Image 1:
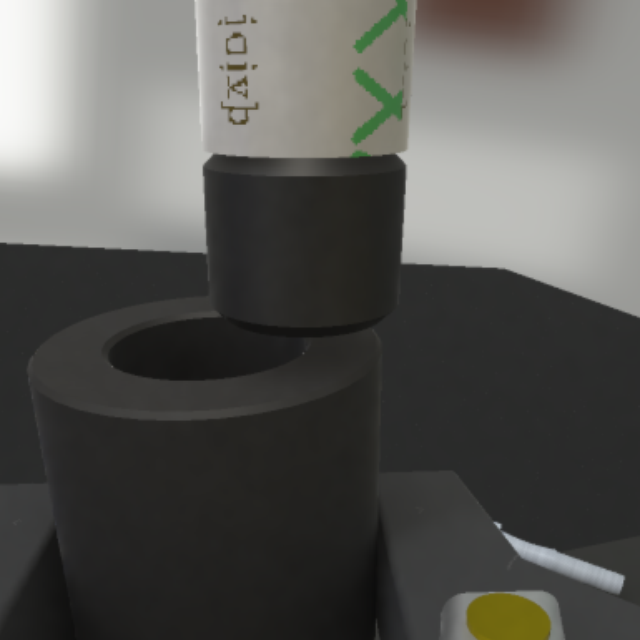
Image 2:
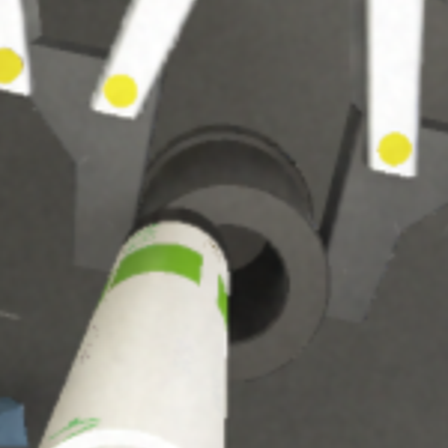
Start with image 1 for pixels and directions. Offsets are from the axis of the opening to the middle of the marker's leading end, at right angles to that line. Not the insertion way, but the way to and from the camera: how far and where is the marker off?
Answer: 3 mm too close to the camera
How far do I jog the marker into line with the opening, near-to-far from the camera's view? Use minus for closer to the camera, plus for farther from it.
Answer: +3 mm
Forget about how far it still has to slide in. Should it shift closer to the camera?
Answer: No
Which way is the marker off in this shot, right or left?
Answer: It's off to the right.
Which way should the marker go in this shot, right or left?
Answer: It should go left.
